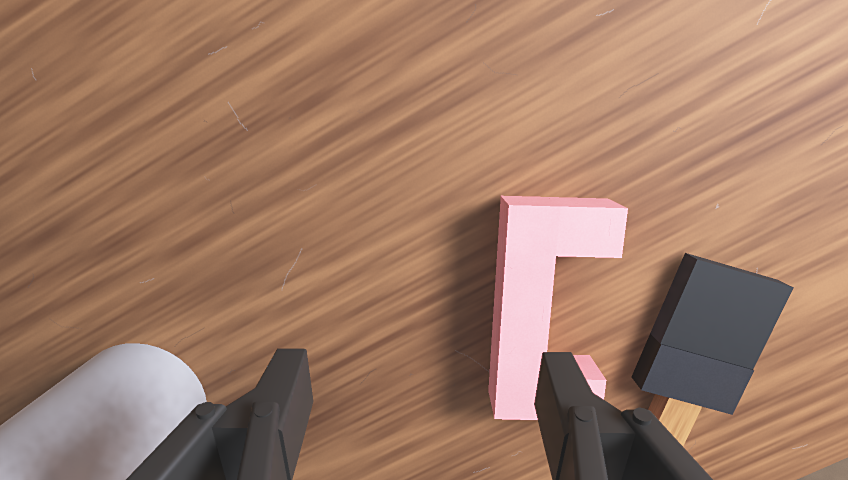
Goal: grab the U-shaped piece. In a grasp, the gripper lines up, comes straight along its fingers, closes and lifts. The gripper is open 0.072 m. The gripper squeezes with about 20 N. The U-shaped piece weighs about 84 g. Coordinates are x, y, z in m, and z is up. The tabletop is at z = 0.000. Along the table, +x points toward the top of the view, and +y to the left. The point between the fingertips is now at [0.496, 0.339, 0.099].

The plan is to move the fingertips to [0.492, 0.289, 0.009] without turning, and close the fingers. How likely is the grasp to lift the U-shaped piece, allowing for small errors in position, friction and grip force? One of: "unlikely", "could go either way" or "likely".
likely

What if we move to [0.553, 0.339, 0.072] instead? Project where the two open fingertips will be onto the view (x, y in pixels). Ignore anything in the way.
[318, 186] and [530, 189]

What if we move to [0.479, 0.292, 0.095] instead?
[459, 418] and [676, 421]

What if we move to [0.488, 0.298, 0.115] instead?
[443, 432] and [693, 436]

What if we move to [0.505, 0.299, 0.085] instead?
[437, 333] and [651, 336]

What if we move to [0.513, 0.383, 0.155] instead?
[28, 440] and [384, 445]

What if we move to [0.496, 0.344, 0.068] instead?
[314, 335] and [507, 337]

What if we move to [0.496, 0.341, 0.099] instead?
[304, 376] and [532, 379]
